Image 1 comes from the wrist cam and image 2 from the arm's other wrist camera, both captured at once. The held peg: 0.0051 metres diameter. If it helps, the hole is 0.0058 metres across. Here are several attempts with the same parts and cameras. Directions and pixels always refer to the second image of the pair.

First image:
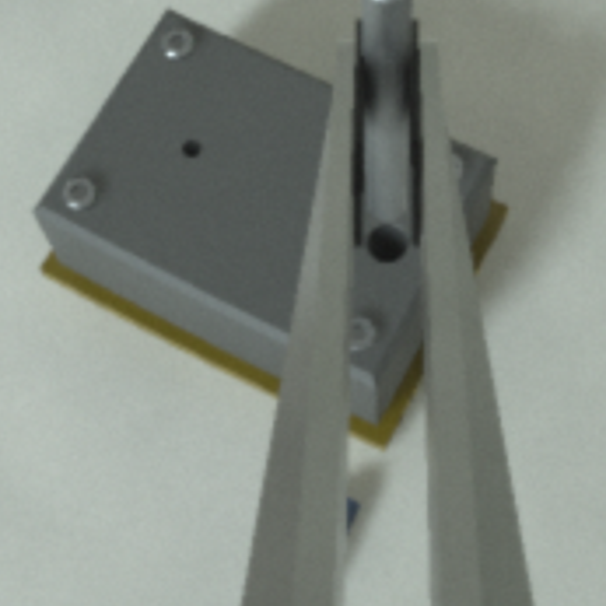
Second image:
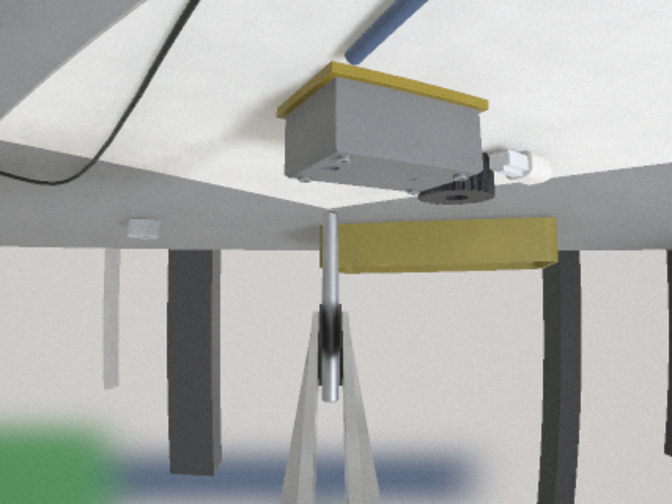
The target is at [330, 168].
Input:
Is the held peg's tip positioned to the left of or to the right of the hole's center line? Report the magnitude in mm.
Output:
0.0 mm
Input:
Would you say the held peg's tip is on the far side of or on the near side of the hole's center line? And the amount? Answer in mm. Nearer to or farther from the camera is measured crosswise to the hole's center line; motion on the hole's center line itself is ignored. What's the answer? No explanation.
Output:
0.0 mm
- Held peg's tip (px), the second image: [330, 212]

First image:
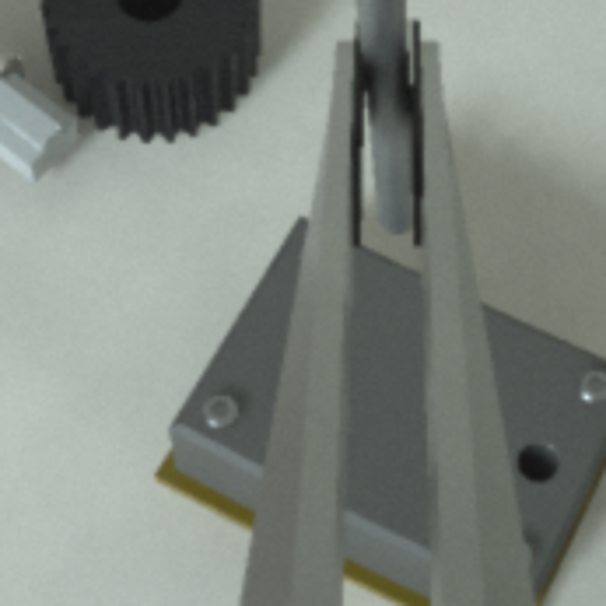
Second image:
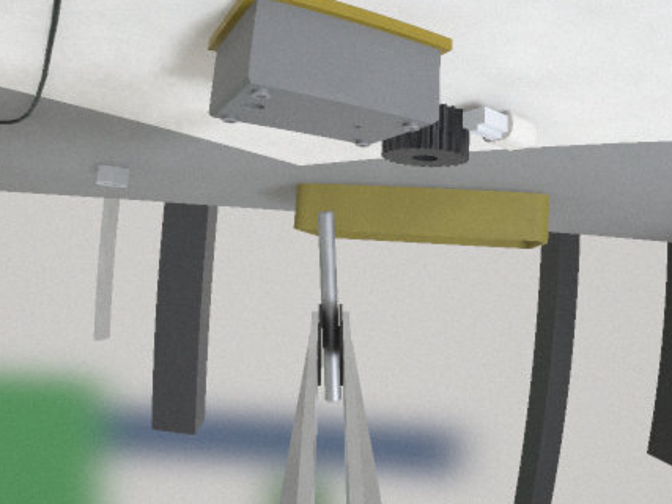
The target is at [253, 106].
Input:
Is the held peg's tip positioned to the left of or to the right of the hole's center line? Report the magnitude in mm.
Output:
Right, 23.6 mm
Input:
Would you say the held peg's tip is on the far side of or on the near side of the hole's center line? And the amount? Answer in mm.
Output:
Far side, 24.3 mm
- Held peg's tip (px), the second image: [325, 211]

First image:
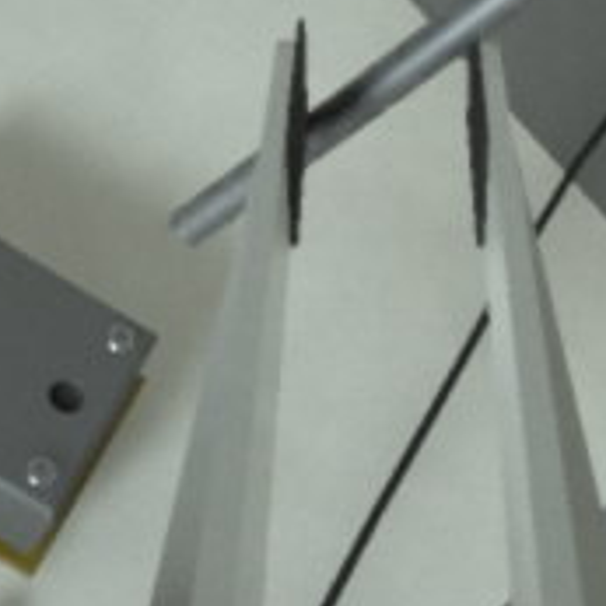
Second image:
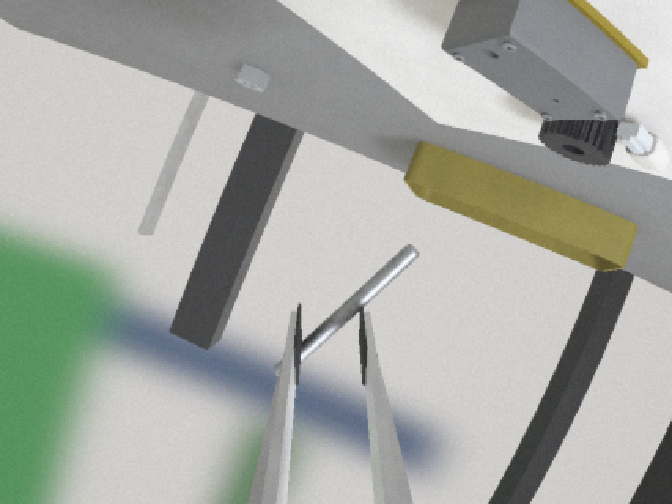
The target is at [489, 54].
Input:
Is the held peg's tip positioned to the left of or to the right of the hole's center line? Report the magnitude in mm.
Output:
Right, 0.1 mm
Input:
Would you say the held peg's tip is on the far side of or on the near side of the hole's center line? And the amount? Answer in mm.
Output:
Near side, 3.7 mm
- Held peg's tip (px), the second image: [414, 248]
